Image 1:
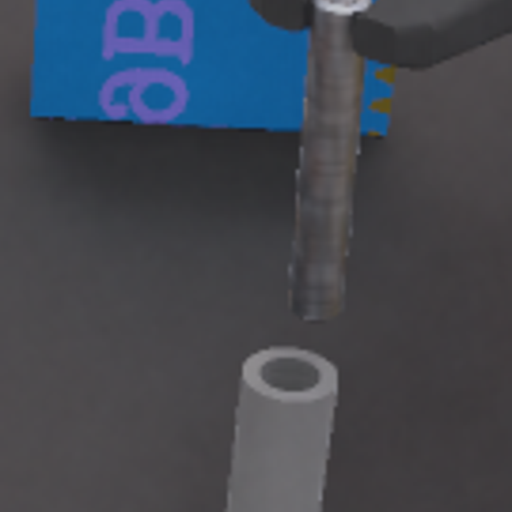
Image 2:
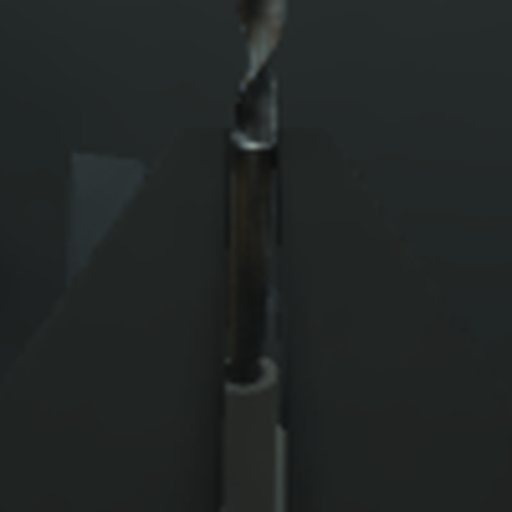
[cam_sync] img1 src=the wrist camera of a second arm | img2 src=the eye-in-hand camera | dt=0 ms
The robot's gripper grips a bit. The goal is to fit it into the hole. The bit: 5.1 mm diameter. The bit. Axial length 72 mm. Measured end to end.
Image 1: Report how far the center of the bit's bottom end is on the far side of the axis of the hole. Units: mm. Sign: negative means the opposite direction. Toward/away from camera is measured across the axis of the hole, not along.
+3.1
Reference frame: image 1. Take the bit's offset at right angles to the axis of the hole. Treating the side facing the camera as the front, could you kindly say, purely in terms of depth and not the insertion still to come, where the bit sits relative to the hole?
Behind it
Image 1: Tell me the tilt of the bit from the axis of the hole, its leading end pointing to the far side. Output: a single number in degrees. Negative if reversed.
-1
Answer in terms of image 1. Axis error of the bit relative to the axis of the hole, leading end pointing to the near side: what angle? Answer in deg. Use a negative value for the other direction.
+1
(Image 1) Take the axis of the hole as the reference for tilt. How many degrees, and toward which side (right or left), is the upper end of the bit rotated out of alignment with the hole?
2° to the left
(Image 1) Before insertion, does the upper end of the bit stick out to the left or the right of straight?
left
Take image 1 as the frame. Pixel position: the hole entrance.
(290, 374)
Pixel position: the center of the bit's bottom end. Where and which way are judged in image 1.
(315, 310)
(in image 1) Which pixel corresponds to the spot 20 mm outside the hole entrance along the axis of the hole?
(313, 192)
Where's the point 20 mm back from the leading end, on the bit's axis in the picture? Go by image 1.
(331, 121)
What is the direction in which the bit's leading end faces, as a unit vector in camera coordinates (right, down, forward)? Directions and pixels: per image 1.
[0.03, 0.81, 0.58]
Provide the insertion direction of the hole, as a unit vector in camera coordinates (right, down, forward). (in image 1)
[0.00, 0.80, 0.60]
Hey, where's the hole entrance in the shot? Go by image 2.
(242, 372)
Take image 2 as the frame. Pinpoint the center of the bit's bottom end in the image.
(243, 355)
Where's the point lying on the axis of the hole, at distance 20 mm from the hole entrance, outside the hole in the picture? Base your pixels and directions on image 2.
(242, 246)
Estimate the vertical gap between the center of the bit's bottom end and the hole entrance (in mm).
5.5 mm
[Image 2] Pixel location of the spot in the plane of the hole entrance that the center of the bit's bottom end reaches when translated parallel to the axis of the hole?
(243, 388)
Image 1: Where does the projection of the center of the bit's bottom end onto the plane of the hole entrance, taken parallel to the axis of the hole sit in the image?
(308, 358)
